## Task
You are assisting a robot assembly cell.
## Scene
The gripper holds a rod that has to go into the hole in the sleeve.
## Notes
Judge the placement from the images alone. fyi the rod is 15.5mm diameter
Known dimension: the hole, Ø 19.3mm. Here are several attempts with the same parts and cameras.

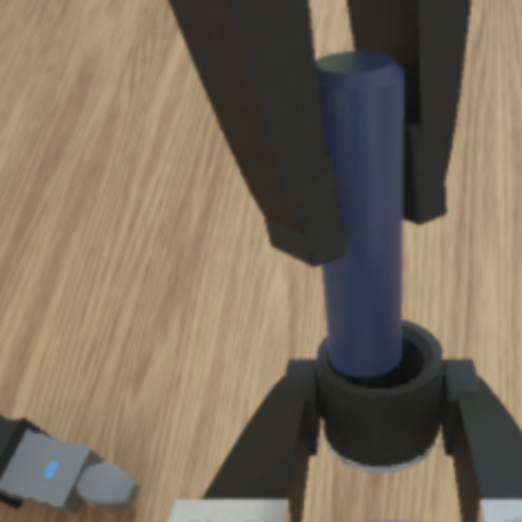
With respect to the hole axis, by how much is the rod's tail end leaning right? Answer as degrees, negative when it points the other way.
0
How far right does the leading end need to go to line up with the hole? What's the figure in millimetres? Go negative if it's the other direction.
3.0
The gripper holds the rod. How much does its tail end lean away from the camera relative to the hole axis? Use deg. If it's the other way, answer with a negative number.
0
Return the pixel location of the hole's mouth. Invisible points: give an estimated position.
(379, 353)

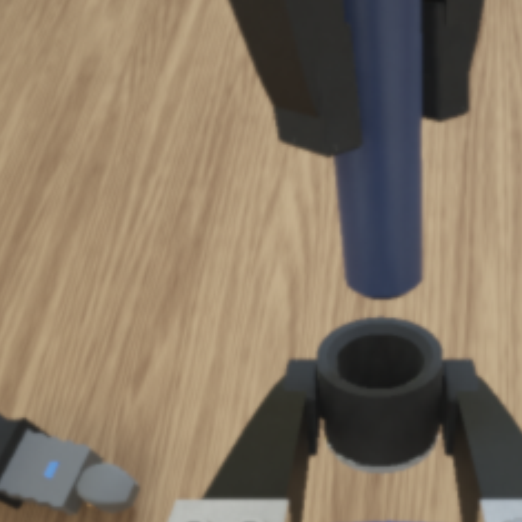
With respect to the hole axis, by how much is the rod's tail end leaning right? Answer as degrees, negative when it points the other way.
-2
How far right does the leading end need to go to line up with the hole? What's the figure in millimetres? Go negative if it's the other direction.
-1.3
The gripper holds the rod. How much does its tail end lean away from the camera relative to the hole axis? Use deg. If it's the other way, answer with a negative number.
2
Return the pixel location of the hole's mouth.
(379, 353)

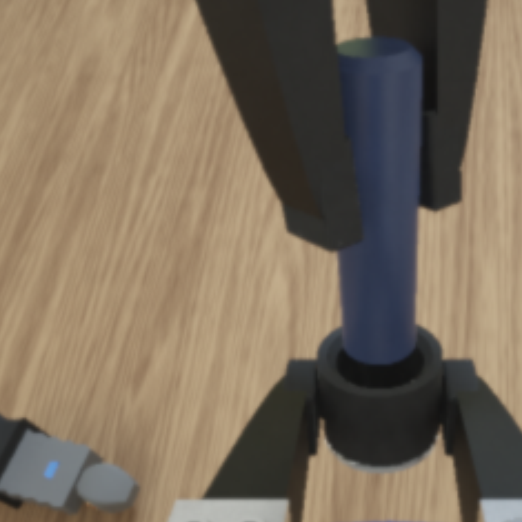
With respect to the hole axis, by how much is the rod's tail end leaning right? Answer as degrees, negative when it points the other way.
0
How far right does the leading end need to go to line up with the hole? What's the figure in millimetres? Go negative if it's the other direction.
0.0
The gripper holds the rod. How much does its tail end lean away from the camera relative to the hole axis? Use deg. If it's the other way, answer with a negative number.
0
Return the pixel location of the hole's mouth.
(379, 353)

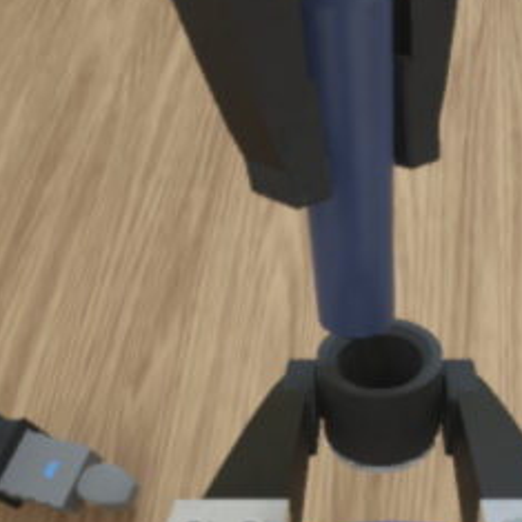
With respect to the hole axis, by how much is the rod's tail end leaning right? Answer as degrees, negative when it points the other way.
0
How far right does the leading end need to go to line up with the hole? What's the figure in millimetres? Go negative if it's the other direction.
4.5
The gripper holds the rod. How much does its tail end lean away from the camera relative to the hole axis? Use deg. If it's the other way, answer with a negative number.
0
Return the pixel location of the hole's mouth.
(379, 353)

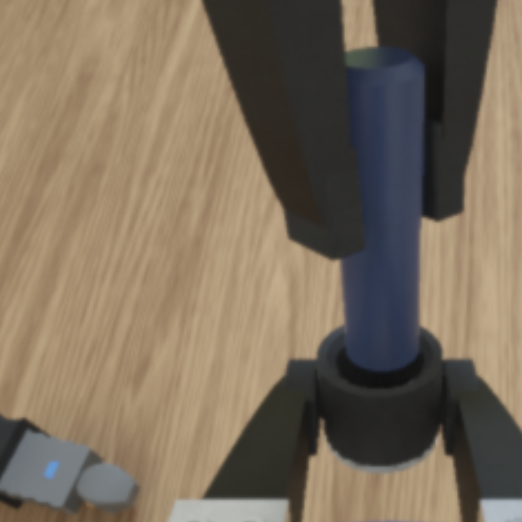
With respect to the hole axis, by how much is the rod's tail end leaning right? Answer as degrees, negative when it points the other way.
0
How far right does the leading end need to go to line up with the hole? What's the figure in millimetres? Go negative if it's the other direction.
-0.6
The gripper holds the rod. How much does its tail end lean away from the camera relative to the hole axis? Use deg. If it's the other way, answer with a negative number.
0
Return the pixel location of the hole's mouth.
(379, 353)

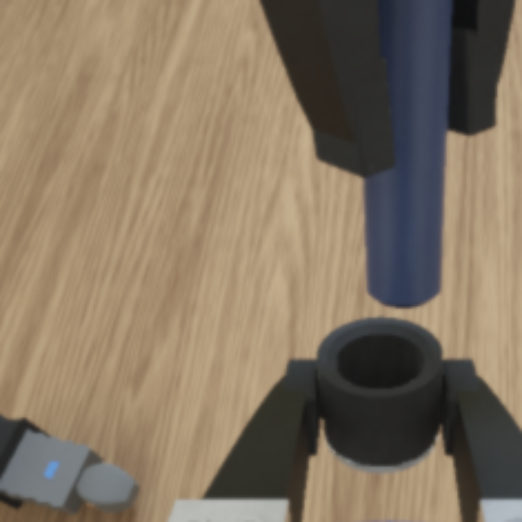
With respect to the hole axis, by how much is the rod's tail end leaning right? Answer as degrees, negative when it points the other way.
0
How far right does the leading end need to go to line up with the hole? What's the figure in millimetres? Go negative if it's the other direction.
-5.2
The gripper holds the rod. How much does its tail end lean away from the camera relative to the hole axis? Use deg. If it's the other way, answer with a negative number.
7
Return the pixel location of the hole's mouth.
(379, 353)

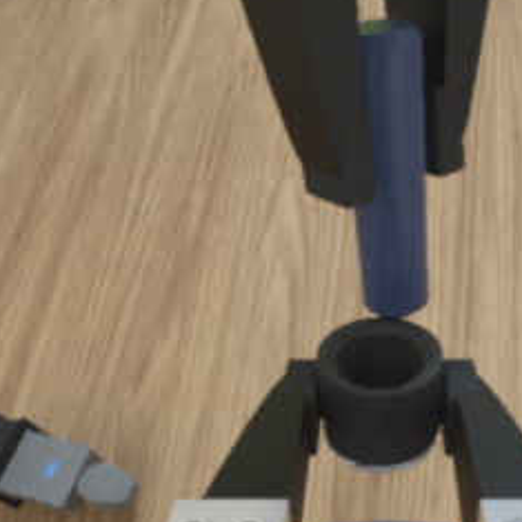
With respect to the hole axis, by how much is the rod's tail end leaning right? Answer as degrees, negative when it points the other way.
-3
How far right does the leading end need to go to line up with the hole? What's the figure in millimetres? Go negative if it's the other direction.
-3.9
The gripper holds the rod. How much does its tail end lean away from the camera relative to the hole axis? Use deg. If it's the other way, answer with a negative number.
1
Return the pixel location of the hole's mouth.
(379, 353)

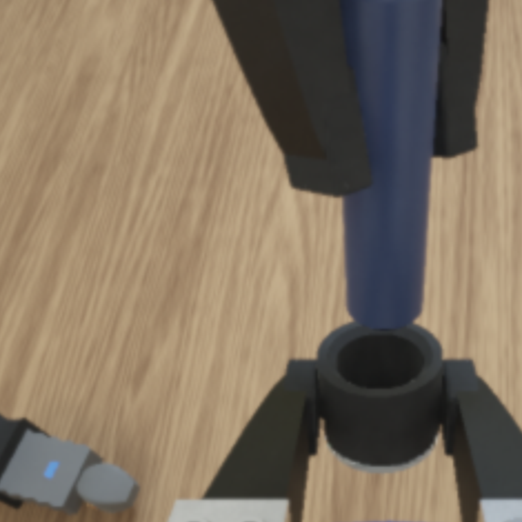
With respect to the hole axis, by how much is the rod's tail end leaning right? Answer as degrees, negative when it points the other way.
1
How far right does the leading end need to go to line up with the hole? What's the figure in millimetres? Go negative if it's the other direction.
-1.2
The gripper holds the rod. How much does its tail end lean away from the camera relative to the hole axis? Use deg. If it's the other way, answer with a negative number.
-2
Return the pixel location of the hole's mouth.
(379, 353)
